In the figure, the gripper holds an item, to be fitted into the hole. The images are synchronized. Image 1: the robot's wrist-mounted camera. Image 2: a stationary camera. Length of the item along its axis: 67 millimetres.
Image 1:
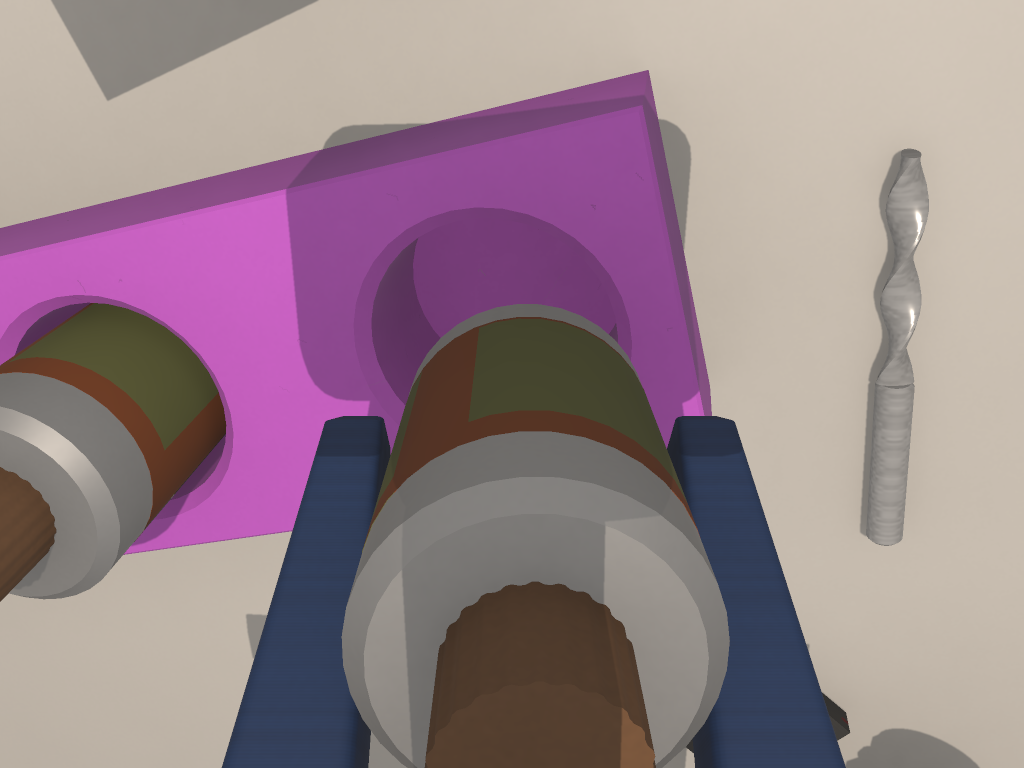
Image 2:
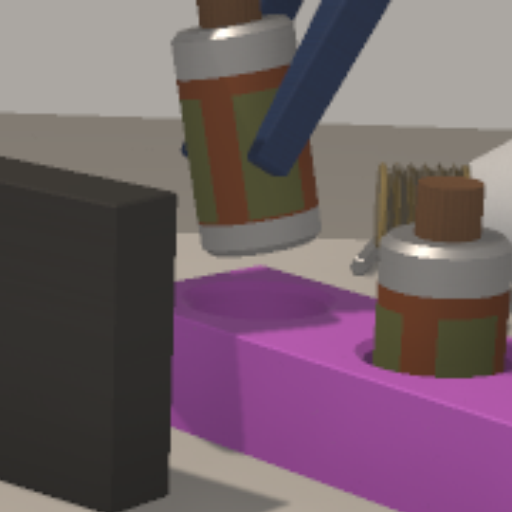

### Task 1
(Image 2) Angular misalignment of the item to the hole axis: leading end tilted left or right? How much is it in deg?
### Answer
11° right

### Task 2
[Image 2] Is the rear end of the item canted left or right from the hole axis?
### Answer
Left

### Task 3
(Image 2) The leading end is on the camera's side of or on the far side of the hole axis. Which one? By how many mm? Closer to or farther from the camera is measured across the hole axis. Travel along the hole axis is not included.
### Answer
7.9 mm to the far side

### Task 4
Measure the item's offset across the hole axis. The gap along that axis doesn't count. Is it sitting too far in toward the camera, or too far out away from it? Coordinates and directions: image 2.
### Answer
Too far out away from it

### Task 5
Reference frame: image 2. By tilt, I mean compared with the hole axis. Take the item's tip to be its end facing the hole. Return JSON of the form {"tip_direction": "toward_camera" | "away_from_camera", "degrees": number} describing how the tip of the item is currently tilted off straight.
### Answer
{"tip_direction": "toward_camera", "degrees": 4}

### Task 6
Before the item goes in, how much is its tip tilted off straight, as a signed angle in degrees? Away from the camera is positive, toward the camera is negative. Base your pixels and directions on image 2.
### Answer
-4°
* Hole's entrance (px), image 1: (490, 345)
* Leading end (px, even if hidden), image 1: (526, 413)
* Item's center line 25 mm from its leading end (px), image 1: (529, 498)
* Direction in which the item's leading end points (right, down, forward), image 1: [0.00, -0.33, 0.94]
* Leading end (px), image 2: (262, 245)
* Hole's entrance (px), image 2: (259, 299)
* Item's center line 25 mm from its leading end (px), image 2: (248, 145)
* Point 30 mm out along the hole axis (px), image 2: (264, 179)
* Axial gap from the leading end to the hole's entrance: 11.8 mm
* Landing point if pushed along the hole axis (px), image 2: (260, 291)
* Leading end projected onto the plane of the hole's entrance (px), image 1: (537, 374)
